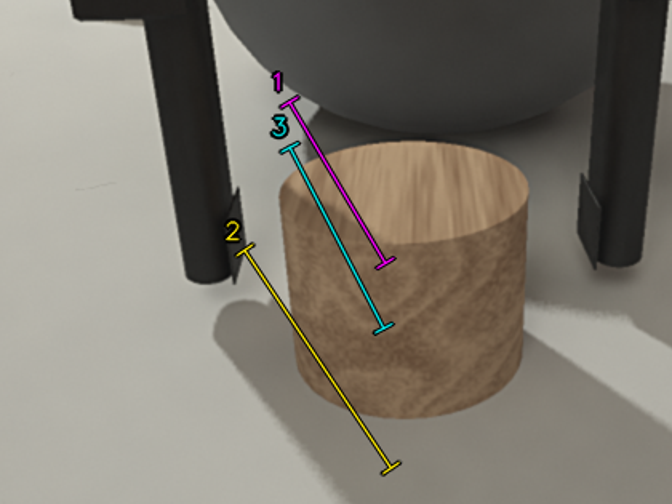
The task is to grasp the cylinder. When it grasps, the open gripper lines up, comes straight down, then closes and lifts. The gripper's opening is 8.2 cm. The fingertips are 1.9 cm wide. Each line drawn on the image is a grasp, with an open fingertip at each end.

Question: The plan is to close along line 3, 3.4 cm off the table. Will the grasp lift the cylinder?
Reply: Yes.
